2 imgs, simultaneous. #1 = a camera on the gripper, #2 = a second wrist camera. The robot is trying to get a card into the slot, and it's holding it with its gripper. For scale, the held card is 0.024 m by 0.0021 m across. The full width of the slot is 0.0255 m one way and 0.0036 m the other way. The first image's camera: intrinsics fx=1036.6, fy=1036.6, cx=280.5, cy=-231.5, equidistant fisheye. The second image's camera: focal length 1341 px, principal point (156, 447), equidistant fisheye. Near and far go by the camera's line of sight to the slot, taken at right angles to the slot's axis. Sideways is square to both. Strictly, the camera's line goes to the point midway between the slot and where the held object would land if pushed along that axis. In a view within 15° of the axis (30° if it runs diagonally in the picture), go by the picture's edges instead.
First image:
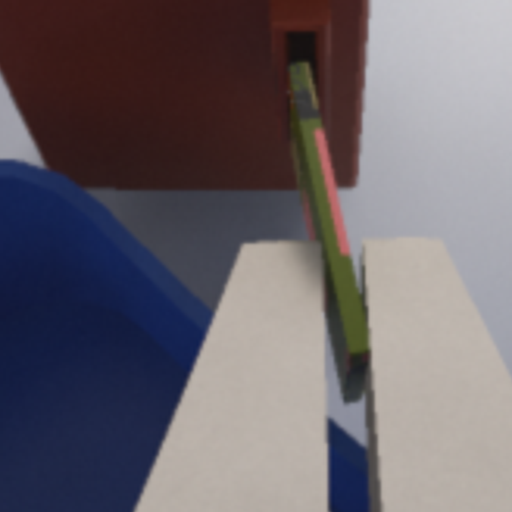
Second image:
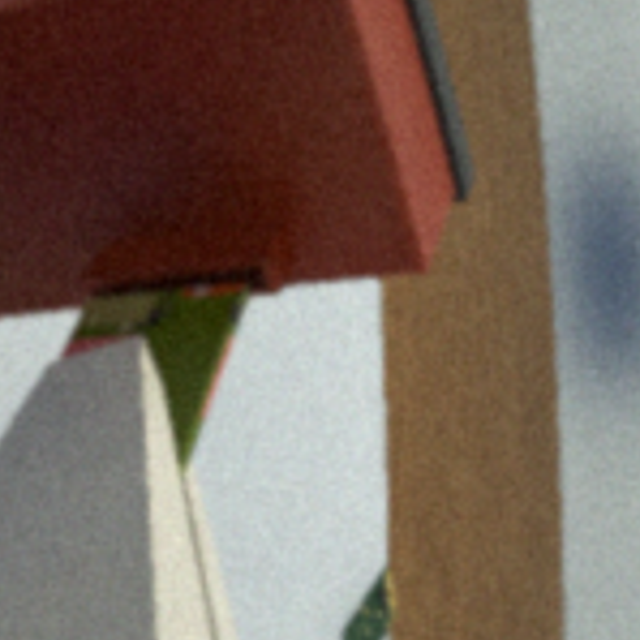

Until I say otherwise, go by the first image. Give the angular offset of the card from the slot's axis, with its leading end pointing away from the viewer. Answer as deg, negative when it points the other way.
-1
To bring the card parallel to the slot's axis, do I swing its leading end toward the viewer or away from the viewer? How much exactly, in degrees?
1° away
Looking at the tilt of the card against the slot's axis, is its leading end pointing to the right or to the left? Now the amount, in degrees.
10° left
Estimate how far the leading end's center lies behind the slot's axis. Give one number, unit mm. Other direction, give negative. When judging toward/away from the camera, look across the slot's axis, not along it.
0.3
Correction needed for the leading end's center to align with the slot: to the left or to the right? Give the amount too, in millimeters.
0.4 mm right
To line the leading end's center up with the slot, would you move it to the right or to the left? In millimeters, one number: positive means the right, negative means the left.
0.4
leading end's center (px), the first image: (299, 113)
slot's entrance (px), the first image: (302, 90)
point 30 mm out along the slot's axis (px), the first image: (306, 338)
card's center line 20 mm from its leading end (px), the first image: (333, 275)
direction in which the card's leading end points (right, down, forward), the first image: [-0.17, -0.68, 0.72]
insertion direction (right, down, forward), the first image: [0.00, -0.68, 0.74]
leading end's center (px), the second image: (166, 296)
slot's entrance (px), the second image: (176, 287)
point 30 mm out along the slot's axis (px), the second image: (95, 423)
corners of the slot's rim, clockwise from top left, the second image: (91, 285), (259, 265), (267, 288), (100, 307)
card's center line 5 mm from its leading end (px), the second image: (155, 322)
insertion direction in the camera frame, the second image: [0.33, -0.63, 0.70]
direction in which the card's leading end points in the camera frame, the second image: [0.29, -0.75, 0.59]
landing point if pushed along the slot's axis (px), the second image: (173, 284)
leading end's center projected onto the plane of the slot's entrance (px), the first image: (299, 91)
